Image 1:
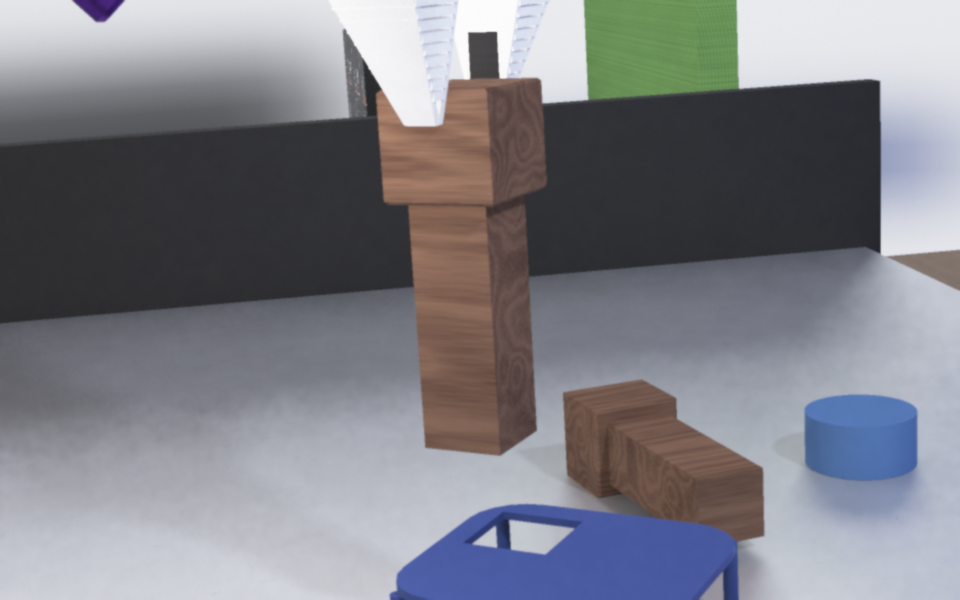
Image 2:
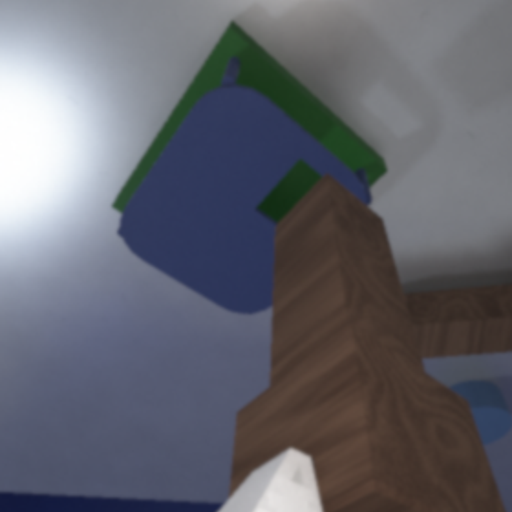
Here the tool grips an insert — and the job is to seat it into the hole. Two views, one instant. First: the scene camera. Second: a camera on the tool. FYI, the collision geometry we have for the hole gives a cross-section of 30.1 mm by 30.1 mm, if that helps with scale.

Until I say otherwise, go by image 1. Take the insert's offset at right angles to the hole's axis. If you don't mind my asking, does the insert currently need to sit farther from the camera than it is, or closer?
closer

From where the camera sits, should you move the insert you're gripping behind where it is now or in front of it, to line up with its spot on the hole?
In front

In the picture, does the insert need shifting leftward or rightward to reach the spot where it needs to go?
It needs shifting rightward.

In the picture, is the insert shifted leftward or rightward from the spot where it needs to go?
It's shifted leftward.
